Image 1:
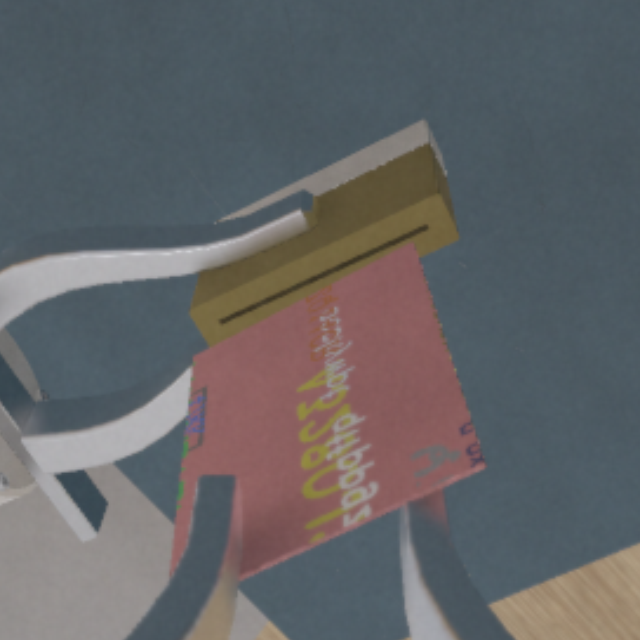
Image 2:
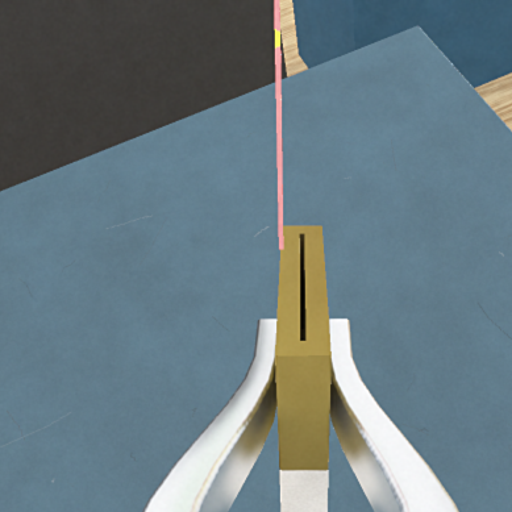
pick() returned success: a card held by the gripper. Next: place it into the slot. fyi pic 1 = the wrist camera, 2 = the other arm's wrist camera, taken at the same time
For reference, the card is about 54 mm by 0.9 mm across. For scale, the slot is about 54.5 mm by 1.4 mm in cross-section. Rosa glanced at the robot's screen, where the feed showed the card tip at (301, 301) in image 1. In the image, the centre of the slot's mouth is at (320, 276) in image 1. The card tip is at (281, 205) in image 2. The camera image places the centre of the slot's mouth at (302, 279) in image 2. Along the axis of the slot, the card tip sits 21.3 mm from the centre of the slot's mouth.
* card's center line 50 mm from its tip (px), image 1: (310, 419)
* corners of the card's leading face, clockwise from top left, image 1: (198, 353), (406, 244), (408, 247), (200, 356)
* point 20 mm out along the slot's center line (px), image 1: (318, 314)
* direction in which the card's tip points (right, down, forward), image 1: [-0.02, -0.54, 0.84]
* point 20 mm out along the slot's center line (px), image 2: (302, 207)
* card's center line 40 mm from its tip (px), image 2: (277, 18)
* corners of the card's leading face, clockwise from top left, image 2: (279, 174), (282, 174), (283, 247), (278, 247)
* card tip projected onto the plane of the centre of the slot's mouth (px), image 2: (283, 282)
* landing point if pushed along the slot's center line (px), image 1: (304, 261)
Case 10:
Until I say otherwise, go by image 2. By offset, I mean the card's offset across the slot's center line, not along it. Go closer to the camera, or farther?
Farther.
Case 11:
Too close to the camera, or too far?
Too close.
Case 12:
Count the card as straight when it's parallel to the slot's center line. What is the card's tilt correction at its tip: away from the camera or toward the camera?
The tip needs 4° away from the camera.
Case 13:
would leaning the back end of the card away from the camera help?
no
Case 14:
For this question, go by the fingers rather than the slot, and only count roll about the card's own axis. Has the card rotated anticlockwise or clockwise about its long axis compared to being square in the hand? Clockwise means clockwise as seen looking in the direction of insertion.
anticlockwise
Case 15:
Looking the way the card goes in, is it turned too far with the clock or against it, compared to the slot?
Against it
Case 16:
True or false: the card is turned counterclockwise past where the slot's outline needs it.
True
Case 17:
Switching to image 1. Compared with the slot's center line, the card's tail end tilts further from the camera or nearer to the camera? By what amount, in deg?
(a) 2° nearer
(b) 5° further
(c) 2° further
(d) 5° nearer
a
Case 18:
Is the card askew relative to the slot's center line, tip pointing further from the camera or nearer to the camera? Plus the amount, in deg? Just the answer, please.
further, 2°
